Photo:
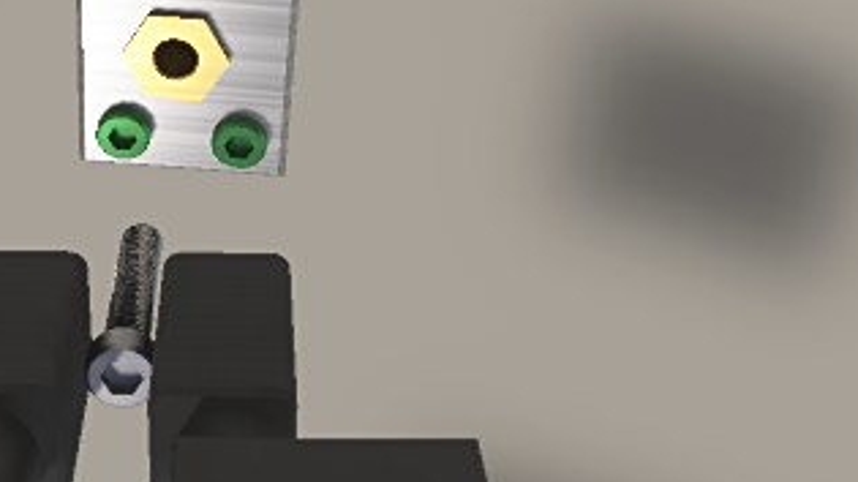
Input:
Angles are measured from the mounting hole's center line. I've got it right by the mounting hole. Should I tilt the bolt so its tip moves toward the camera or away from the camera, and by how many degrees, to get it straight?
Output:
Tip toward the camera, 11°
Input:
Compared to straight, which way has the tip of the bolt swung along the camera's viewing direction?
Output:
Away from the camera
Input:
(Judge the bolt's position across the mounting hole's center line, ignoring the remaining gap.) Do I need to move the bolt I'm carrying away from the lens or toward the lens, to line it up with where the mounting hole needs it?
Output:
I need to move it toward the lens.
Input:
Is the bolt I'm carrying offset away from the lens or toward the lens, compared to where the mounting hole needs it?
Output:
It's offset away from the lens.
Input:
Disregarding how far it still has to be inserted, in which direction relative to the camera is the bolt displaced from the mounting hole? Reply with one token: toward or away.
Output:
away
